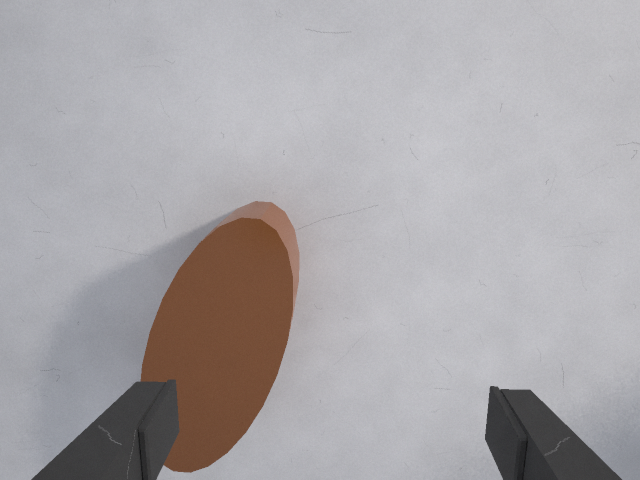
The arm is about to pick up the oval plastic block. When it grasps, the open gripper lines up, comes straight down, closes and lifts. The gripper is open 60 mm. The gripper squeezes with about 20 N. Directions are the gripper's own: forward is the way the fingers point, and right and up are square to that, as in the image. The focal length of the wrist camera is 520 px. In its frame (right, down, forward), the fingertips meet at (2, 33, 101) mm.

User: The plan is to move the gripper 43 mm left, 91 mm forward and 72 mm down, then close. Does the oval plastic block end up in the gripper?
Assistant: No
